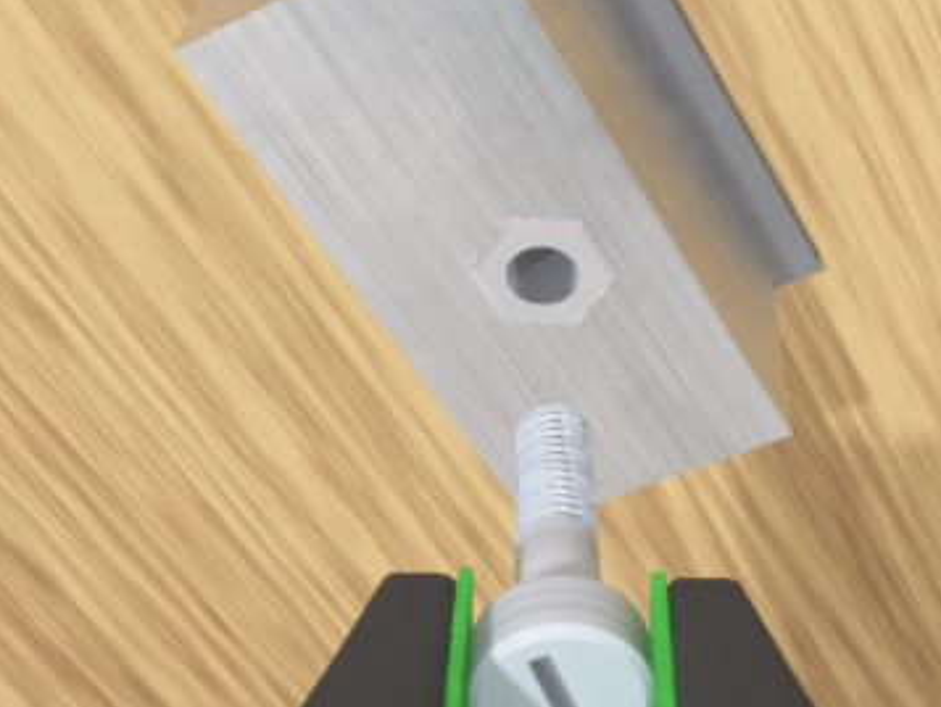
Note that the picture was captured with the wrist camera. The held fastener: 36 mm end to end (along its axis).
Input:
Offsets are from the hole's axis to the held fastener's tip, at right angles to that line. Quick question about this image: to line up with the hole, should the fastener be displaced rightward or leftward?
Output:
It should be displaced leftward.

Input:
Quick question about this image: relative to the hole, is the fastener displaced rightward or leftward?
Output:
It's displaced rightward.

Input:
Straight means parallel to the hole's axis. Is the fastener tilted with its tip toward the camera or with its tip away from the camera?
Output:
It's tilted 9° with its tip away from the camera.

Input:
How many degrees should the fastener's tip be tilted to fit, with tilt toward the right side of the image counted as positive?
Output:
3°

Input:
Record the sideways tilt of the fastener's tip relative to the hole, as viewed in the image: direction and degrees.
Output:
Left, 3°

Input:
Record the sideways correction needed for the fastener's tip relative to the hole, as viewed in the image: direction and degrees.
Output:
Right, 3°

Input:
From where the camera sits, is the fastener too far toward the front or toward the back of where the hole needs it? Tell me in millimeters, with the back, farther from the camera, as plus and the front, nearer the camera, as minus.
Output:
+2.2 mm

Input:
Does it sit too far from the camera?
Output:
Yes.

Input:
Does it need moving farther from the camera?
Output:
No.
